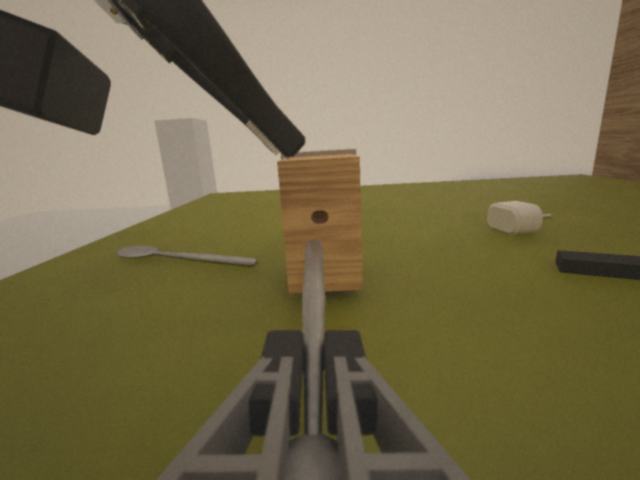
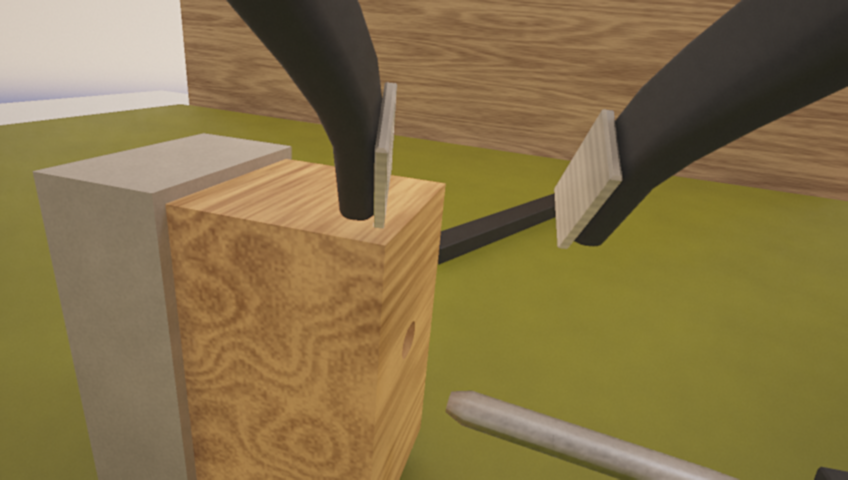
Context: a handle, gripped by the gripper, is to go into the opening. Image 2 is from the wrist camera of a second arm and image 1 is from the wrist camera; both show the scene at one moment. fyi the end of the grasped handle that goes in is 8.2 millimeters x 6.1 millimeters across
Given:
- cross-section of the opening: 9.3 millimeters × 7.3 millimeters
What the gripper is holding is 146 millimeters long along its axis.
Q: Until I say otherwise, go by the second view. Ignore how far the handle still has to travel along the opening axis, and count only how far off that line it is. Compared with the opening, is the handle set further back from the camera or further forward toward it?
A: Further back
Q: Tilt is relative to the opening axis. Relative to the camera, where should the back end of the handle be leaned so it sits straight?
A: Toward the camera
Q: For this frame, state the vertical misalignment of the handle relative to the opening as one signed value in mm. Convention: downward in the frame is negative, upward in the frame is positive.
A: -10.5 mm
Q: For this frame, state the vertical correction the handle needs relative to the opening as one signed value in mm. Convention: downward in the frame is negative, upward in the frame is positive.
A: +10.5 mm
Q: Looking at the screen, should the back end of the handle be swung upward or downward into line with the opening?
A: upward
